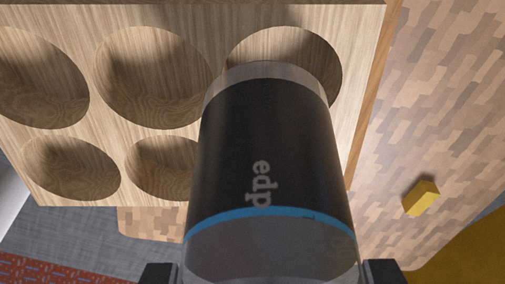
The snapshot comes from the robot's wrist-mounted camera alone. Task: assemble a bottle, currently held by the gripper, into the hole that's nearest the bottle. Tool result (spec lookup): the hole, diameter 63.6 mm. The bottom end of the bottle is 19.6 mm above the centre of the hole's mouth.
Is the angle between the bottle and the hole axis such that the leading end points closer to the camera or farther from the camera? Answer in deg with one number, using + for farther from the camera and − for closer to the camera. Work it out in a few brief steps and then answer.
Leading end at [265, 109]
50 mm back along its center line: [267, 195]
If it were straight, that would be at [267, 187]
The difference has a component of 8.2 px farther from the camera
At about 1.67 px/mm, that's 8.2 / 1.67 = 4.9 mm
Its rear end leans asin(4.9 / 50) = 6° that way, so its leading end points closer to the camera
So: -6
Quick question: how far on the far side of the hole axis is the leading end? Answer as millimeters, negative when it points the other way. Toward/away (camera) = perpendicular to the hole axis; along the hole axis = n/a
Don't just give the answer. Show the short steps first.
Leading end at [265, 109], hole at [281, 84]
Gap along the axis ≈ 19.6 mm
Pushed straight in, it lands at [264, 86]
Its miss has a component of 1.4 px farther from the camera
Scale that way ≈ 1.6 px/mm
Offset = 1.4 / 1.6 = 0.9 mm
So: 0.9
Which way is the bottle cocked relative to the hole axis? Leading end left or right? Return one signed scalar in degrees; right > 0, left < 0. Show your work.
Leading end at [265, 109]
50 mm back along its center line: [267, 195]
If it were straight, that would be at [267, 187]
The difference has a component of 1.0 px left
At about 2.57 px/mm, that's 1.0 / 2.57 = 0.4 mm
Its rear end leans asin(0.4 / 50) = 0° that way
So: 0
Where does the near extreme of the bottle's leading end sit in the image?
[260, 61]
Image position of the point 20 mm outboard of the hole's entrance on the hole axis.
[283, 106]
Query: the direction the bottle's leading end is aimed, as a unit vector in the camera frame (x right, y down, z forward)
[0.01, -0.74, 0.67]
